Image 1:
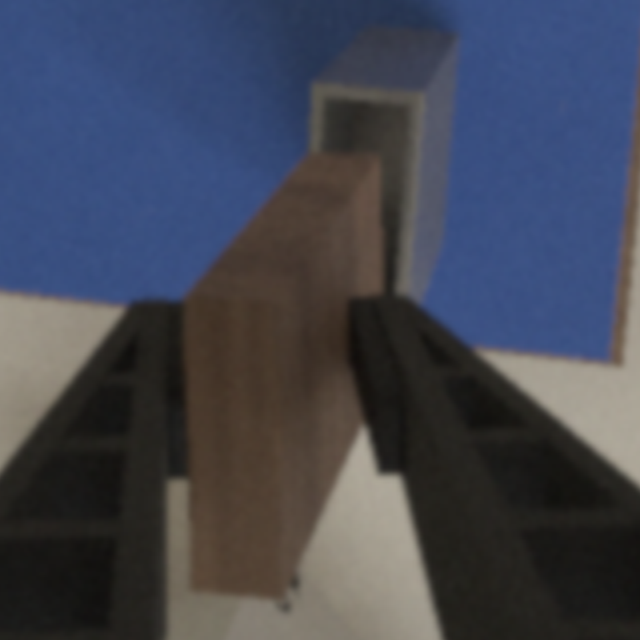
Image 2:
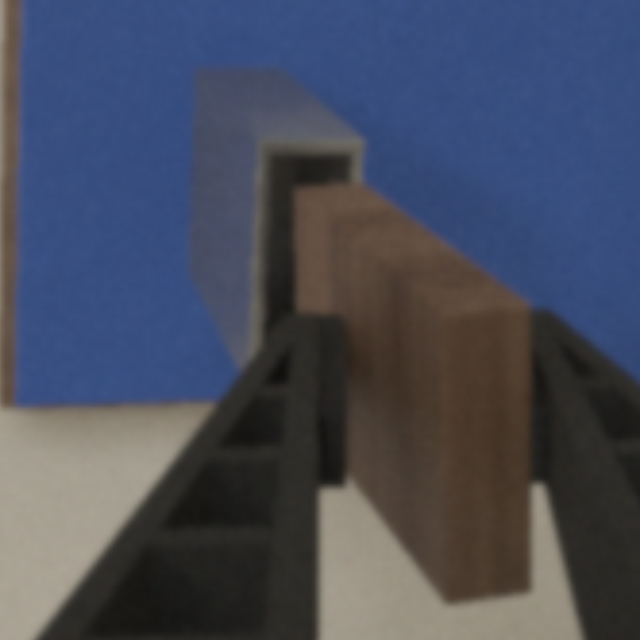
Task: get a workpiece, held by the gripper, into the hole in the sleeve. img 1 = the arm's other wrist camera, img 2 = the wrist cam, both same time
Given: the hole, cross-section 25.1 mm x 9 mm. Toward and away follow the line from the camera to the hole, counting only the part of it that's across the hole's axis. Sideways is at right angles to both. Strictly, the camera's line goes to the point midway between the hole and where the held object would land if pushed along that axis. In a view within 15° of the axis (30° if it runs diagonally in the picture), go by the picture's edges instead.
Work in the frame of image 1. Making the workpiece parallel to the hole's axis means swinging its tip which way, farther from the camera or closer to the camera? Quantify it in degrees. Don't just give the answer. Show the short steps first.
Tip at (345, 269)
30 mm back along its center line: (280, 375)
If it were straight, that would be at (293, 365)
The difference has a component of 15.9 px farther from the camera
At about 11.58 px/mm, that's 15.9 / 11.58 = 1.4 mm
Its tail end leans asin(1.4 / 30) = 3° that way, so its tip points closer to the camera
So: farther, 3 degrees
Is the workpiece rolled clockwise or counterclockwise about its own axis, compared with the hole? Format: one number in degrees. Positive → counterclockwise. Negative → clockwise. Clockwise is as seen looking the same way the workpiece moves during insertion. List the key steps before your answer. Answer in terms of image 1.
Across its tip, its midline runs from (309, 267) to (381, 271)
Matched to the hole, that would run from (309, 265) to (381, 273)
So it's rolled about 4° counterclockwise
So: 4
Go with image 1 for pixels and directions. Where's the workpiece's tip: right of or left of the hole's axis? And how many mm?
right, 1.3 mm
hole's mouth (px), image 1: (358, 218)
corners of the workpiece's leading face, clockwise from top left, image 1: (308, 151), (381, 154), (381, 385), (311, 380)
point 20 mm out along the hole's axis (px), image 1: (330, 267)
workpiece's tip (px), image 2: (330, 298)
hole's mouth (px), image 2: (306, 265)
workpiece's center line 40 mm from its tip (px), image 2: (461, 429)
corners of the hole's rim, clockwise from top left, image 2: (270, 152), (352, 152), (340, 374), (260, 377)
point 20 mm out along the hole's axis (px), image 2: (348, 321)
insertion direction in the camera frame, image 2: [-0.23, -0.21, 0.95]
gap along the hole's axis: 15.9 mm
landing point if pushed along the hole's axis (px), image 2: (298, 255)
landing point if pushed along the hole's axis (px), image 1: (366, 230)
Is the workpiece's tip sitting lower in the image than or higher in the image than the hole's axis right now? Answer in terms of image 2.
higher
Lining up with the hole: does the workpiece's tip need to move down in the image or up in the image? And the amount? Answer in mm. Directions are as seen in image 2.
down, 1.2 mm
